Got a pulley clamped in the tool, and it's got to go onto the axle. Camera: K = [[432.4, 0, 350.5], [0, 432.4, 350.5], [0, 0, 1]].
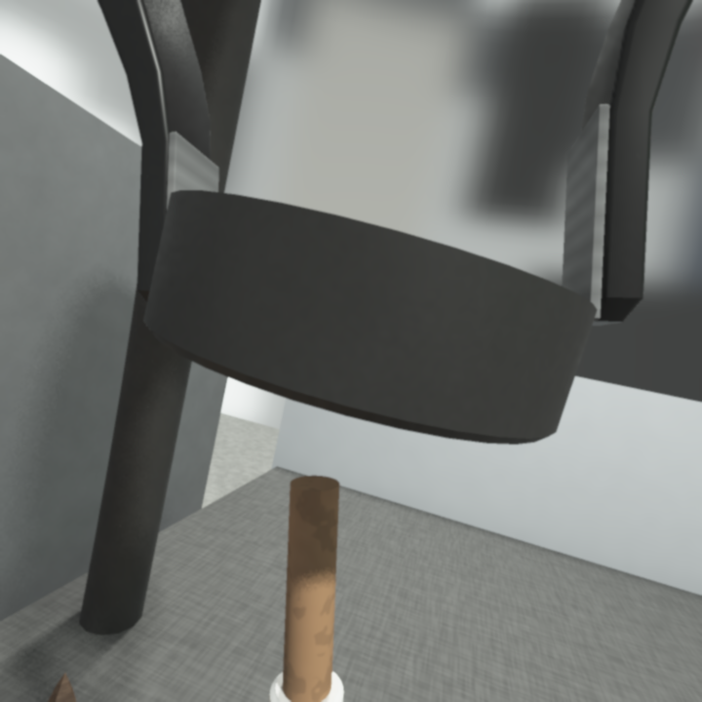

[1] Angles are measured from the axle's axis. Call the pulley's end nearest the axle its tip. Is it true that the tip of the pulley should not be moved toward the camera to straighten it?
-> No

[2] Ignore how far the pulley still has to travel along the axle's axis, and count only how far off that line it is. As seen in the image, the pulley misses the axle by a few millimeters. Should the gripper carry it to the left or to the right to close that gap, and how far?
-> To the left, 3.4 mm

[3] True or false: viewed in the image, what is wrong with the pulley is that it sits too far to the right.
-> True

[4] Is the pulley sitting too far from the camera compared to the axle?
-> No

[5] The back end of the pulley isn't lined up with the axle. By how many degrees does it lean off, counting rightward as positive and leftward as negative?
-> +13°

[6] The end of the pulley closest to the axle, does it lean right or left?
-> It leans left.

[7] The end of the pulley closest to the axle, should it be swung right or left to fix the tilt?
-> It should be swung right.
